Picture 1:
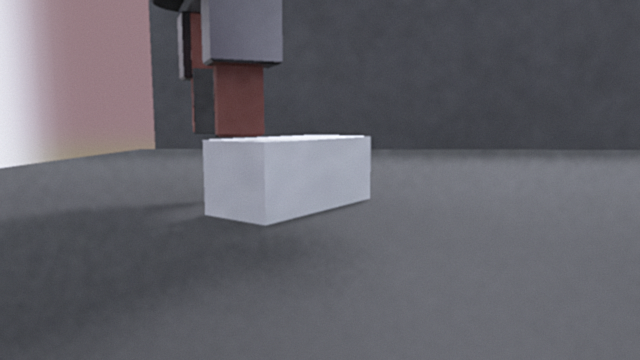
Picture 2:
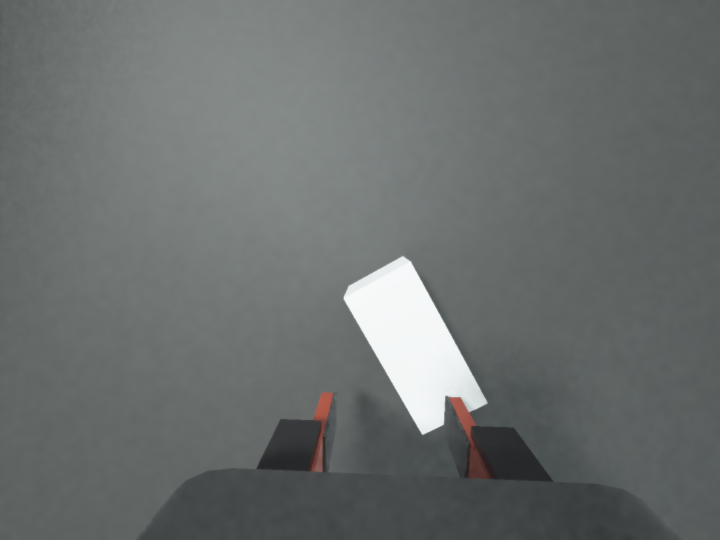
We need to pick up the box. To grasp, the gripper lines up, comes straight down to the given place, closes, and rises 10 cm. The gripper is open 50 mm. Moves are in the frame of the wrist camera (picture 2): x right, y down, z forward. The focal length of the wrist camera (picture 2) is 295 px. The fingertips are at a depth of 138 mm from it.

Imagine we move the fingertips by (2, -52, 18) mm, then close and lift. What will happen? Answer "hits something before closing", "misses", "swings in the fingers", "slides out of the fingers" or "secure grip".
secure grip

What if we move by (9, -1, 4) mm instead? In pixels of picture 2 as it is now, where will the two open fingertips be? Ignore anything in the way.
(355, 402) and (460, 406)

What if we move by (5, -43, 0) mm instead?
(348, 317) and (455, 320)
